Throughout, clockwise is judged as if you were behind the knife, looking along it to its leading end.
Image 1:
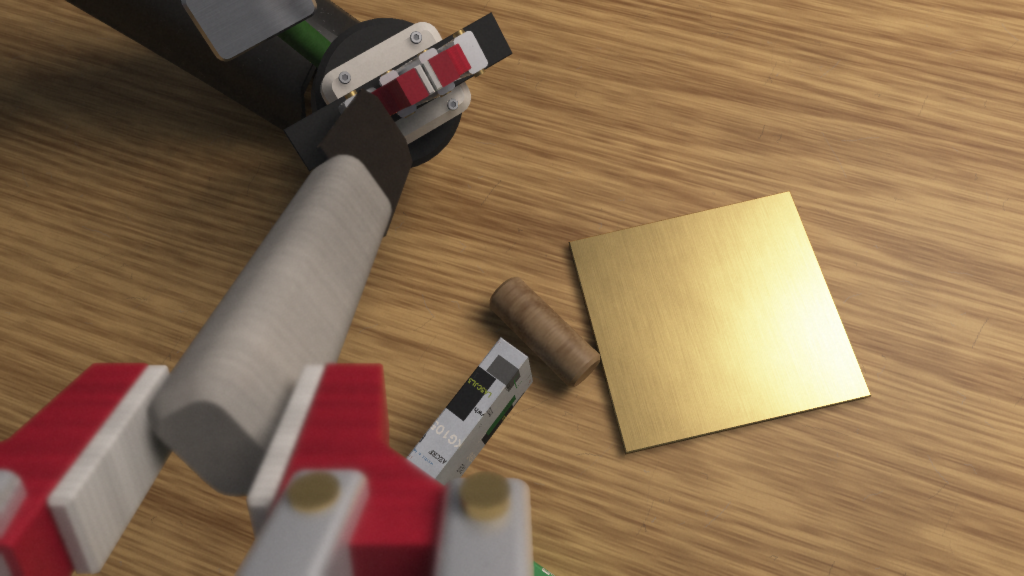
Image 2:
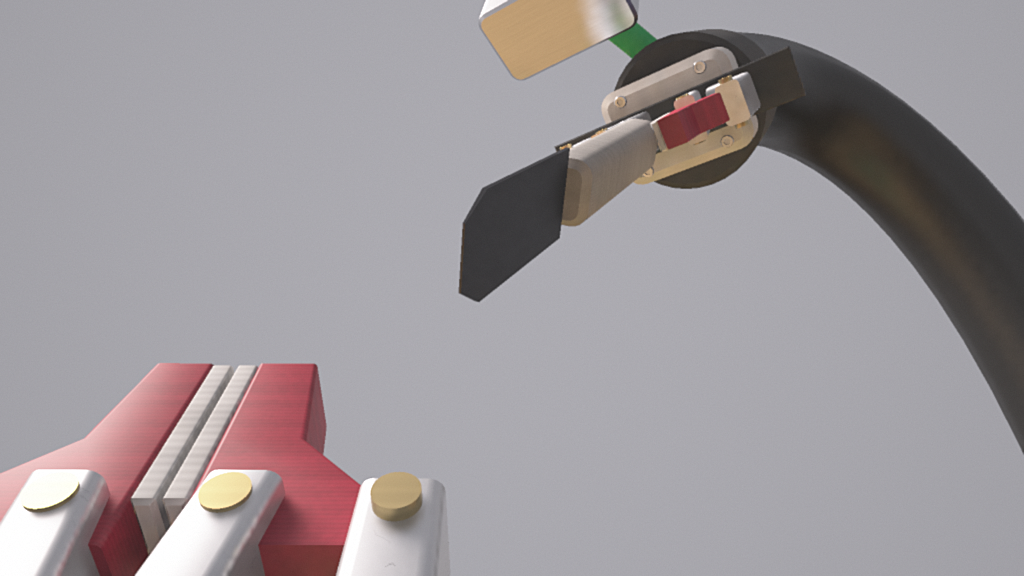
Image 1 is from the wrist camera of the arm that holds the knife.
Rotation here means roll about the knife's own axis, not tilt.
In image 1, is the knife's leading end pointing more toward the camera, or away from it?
Away
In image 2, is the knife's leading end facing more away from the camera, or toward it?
Toward
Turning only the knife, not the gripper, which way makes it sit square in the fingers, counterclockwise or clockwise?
Clockwise
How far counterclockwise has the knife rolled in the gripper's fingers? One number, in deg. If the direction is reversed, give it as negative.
30.4
